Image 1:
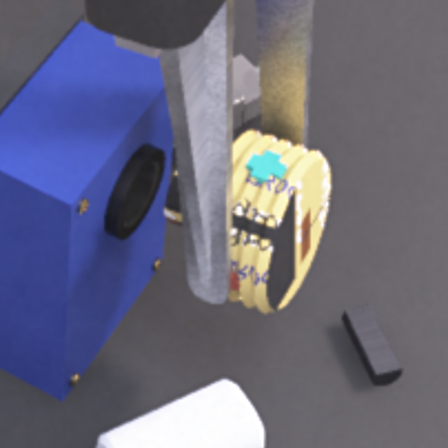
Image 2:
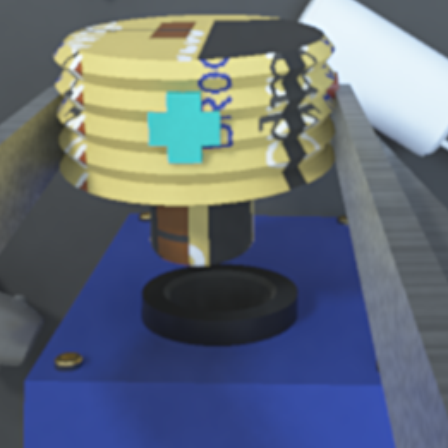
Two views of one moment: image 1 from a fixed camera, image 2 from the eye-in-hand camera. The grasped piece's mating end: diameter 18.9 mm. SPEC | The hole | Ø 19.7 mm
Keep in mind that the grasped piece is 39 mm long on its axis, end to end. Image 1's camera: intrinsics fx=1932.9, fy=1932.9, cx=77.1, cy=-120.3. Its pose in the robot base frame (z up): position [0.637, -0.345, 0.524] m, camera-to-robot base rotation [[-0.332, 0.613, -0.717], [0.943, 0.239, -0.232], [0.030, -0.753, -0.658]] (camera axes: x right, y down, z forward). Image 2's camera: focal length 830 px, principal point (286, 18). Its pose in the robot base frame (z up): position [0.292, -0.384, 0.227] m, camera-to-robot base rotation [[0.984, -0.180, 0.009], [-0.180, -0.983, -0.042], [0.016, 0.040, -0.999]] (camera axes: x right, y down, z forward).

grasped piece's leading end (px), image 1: (178, 191)
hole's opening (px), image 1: (141, 194)
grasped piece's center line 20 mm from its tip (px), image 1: (238, 213)
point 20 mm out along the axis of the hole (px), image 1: (200, 222)
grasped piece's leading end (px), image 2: (202, 243)
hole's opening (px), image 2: (220, 289)
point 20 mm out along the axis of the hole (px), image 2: (222, 186)
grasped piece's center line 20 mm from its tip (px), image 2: (199, 139)
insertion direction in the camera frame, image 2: [-0.02, 1.00, 0.04]
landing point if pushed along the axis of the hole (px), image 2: (201, 299)
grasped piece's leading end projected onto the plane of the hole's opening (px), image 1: (147, 177)
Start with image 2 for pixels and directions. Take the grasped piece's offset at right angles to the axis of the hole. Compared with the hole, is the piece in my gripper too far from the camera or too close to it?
It's too close to the camera.
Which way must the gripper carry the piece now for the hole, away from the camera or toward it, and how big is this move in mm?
Away from the camera, 5 mm.
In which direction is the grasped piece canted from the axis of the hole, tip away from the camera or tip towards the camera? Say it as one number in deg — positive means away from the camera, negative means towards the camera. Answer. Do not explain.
7
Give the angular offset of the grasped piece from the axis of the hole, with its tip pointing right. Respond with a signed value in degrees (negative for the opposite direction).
2
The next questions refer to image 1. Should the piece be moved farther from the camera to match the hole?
Yes
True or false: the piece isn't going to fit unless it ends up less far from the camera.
False
